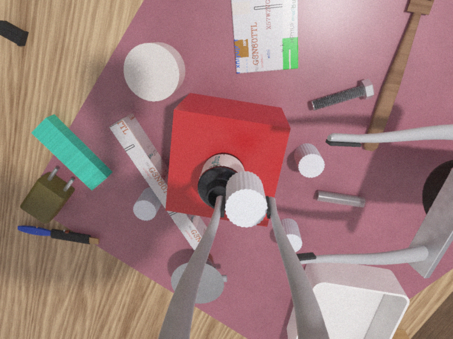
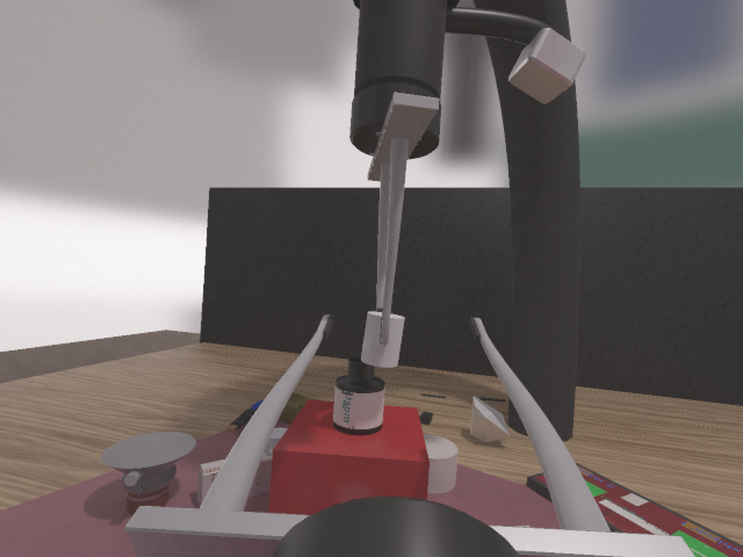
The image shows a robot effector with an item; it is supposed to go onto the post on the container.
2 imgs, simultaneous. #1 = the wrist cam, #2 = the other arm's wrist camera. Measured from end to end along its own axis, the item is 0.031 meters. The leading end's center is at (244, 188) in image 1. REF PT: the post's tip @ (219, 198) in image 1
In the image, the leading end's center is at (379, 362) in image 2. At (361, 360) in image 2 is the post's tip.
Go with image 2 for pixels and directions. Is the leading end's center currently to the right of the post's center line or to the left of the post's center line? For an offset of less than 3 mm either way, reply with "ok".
right

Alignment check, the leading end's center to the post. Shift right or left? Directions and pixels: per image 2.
left

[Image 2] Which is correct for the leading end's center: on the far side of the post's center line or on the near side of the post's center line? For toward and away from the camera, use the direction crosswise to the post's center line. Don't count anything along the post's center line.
near side

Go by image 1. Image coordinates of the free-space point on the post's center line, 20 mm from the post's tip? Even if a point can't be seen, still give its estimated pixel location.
(216, 213)

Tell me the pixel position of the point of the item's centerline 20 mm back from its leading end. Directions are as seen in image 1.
(245, 200)

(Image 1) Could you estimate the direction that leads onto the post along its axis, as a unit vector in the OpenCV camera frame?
[0.06, -0.39, 0.92]

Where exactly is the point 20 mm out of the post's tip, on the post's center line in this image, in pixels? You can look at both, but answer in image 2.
(363, 331)

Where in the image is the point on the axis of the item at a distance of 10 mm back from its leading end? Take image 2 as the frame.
(381, 346)

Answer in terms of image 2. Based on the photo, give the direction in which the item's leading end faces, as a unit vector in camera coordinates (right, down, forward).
[-0.15, 0.99, 0.04]

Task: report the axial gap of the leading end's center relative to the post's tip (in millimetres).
2.9

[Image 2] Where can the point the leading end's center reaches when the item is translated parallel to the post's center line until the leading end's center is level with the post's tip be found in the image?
(378, 366)

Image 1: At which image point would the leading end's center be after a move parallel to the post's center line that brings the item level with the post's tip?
(244, 186)

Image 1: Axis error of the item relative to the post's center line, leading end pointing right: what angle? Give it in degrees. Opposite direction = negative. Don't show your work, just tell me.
-2

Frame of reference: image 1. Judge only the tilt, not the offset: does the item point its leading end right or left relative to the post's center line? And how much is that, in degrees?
2° left

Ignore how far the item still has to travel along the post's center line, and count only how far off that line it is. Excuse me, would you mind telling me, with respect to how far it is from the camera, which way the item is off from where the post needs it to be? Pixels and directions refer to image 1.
Too near the camera

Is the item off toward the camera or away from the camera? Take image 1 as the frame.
toward the camera
